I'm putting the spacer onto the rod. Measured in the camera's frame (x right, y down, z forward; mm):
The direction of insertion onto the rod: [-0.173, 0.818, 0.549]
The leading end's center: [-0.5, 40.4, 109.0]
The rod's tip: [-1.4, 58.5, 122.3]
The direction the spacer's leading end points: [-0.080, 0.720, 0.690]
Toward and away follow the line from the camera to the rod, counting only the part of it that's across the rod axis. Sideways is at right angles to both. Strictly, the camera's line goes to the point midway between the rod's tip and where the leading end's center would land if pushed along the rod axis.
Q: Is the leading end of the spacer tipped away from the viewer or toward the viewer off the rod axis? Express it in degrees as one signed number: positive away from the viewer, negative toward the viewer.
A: +11
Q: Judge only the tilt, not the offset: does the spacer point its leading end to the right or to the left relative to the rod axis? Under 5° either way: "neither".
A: neither
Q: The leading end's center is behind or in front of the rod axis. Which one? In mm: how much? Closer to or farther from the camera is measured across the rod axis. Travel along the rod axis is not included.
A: In front, 1.6 mm
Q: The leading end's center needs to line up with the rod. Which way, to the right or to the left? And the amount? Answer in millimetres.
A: Right, 2.7 mm
